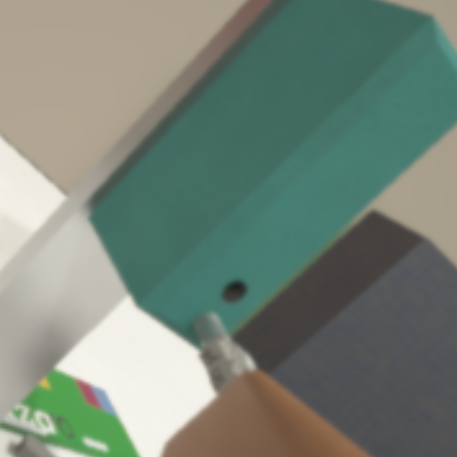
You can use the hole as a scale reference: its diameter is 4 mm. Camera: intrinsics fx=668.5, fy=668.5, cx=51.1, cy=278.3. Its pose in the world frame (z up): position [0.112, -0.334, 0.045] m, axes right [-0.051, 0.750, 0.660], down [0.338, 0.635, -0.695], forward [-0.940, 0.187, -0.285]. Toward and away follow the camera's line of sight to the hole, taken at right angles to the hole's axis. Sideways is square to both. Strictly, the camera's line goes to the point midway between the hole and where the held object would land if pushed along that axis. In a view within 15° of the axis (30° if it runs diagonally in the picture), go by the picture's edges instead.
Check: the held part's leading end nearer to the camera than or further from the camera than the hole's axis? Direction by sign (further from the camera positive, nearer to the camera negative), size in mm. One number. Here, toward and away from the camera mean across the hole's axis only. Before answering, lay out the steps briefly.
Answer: Tip at (206, 323), hole at (234, 292)
Gap along the axis ≈ 0.6 mm
Pushed straight in, it lands at (205, 321)
Its miss has a component of 7.6 px further from the camera
Scale that way ≈ 5.11 px/mm
Offset = 7.6 / 5.11 = 1.5 mm
Answer: +1.5
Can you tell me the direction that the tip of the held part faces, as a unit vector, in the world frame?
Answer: [-1.00, -0.09, -0.01]
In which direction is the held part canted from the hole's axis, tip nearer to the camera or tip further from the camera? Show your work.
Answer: If it were straight, the held part would be seen about 44° from end-on
It's seen about 30° from end-on
Its tail end leans 44 - 30 = 14° nearer to the camera, so its tip points further from the camera
Answer: Further
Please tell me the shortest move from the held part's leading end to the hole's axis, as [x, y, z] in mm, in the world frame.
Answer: [0.1, -0.2, 6.0]
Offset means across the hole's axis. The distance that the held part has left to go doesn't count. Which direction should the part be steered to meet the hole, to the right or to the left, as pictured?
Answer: It should be steered to the right.
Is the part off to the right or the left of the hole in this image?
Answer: The left
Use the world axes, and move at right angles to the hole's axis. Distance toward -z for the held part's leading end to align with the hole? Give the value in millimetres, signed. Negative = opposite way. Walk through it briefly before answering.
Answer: Move to the right ≈ 5.8 mm, along [-0.07, 0.20, 0.98]
Move further from the camera ≈ -1.5 mm, along [-0.33, 0.92, -0.21]
z: 5.8 × 0.98 + -1.5 × -0.21 = 6.0 mm
Answer: -6.0
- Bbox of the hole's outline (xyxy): [221, 280, 247, 303]
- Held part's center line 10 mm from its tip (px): (224, 358)
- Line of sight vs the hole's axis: 43°
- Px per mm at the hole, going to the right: 7.2
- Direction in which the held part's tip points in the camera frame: [-0.02, -0.39, 0.92]
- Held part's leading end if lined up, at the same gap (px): (236, 294)
